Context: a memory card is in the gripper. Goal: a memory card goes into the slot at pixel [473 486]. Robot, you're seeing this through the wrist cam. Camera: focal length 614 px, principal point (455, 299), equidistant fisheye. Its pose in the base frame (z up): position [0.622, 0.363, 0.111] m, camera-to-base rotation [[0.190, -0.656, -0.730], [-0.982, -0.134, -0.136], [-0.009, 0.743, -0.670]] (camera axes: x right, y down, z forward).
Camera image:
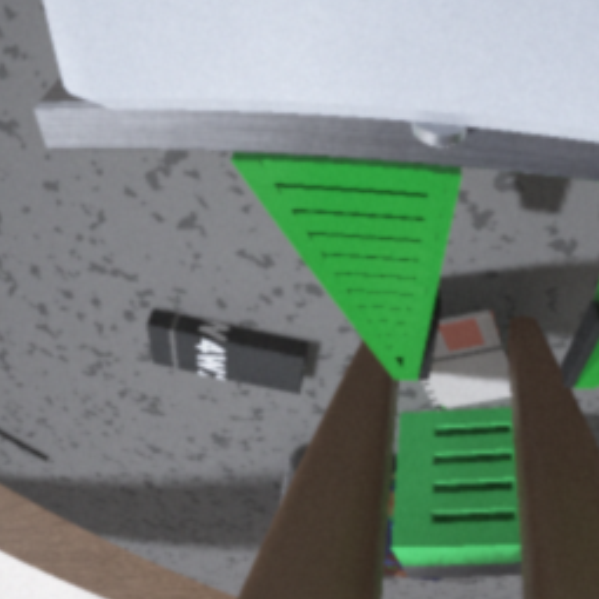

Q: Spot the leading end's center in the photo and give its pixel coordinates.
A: (477, 400)
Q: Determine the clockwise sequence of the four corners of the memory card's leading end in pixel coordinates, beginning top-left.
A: (436, 404), (519, 389), (519, 395), (436, 410)
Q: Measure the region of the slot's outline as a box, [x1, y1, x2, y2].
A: [433, 479, 513, 492]
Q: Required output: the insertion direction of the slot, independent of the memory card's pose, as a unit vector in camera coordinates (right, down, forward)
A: [0.11, 0.67, 0.74]
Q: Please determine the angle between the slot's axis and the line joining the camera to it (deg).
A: 25.0°
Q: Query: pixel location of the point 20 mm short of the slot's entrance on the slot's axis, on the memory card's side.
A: (467, 457)
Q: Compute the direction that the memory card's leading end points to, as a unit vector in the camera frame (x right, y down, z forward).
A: [0.28, 0.71, 0.65]
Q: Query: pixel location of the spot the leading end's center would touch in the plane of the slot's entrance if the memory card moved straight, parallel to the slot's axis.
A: (485, 454)
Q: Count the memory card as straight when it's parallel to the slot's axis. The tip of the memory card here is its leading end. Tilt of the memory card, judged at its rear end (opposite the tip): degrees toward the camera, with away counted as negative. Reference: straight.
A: -6.7°
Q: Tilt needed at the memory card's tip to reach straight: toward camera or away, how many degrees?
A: Away, 6.7°
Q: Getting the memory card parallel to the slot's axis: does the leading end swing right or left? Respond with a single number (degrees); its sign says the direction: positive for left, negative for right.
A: 9.5
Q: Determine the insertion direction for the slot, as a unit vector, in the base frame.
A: [-0.96, -0.30, 0.00]
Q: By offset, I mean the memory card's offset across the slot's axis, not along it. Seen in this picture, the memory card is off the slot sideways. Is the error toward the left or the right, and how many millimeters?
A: Toward the right, 6 mm
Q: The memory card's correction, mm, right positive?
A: -6 mm
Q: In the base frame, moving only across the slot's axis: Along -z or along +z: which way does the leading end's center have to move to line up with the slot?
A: +z
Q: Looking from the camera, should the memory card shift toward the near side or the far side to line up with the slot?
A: Near side
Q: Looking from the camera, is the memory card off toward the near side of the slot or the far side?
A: Far side
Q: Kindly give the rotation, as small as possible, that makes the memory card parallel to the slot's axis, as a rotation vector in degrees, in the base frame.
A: [2, -5, -10]
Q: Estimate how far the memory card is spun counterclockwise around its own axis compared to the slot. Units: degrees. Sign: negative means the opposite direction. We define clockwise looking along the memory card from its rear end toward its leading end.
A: 1.4
